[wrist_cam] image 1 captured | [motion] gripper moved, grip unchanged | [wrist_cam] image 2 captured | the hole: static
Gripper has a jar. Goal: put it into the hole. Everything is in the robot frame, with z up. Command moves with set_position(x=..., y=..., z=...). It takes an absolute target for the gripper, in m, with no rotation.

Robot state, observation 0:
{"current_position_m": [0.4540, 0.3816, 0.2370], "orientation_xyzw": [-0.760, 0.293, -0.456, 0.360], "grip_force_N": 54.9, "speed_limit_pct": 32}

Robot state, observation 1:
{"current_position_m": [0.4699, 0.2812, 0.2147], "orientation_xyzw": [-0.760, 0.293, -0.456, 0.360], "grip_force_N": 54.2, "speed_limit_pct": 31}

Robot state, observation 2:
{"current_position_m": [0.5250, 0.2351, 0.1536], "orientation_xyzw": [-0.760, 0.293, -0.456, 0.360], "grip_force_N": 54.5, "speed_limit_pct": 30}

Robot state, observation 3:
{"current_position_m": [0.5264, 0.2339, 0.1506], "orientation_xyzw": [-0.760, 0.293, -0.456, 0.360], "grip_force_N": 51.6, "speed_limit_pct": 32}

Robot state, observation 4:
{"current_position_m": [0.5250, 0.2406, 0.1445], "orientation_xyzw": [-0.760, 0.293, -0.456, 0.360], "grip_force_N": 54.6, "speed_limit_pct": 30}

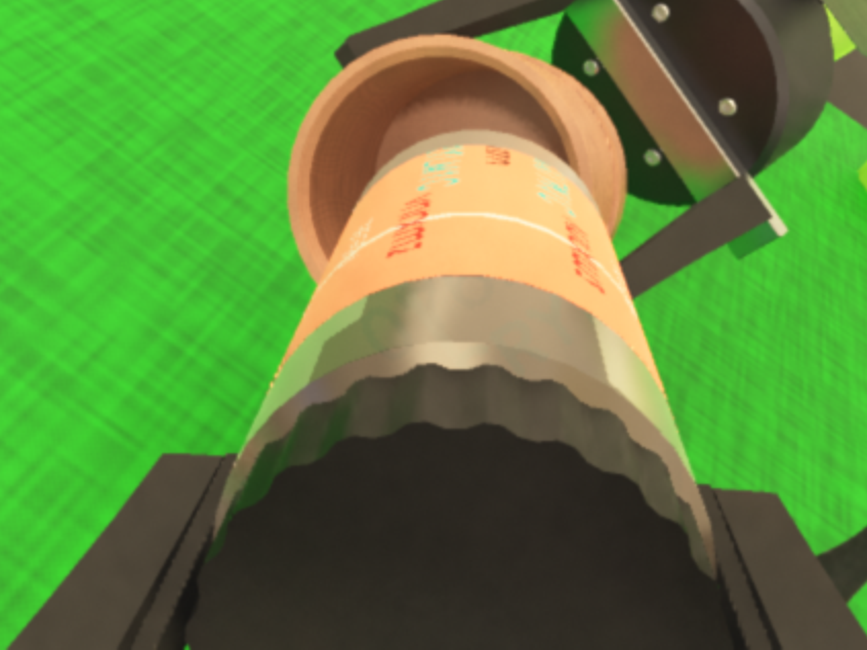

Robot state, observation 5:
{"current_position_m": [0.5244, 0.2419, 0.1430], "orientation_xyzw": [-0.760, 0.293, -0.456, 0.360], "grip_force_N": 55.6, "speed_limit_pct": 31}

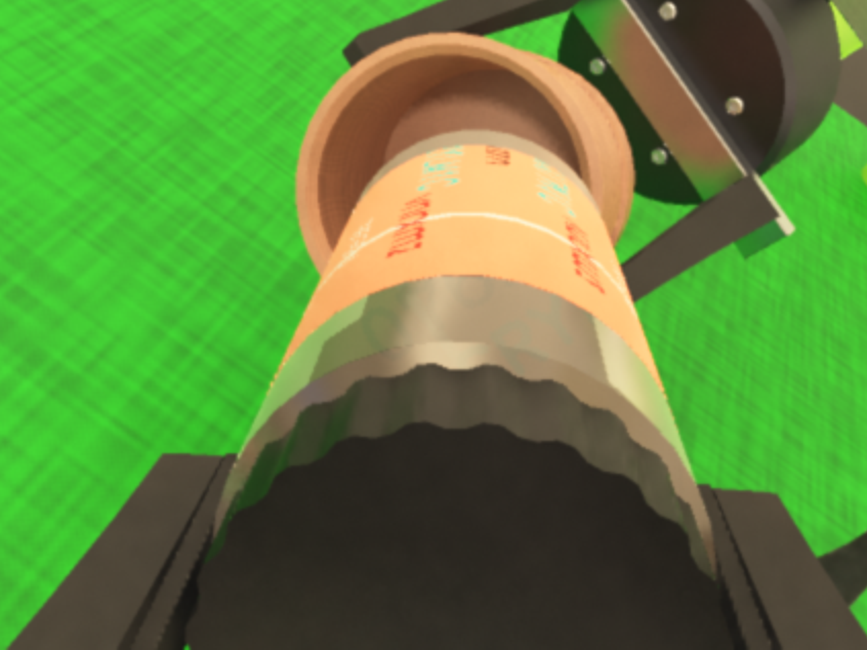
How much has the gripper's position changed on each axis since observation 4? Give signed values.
[-0.0006, 0.0013, -0.0015]
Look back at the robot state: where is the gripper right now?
[0.5244, 0.2419, 0.1430]
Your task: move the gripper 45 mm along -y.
set_position(x=0.5244, y=0.1969, z=0.1430)
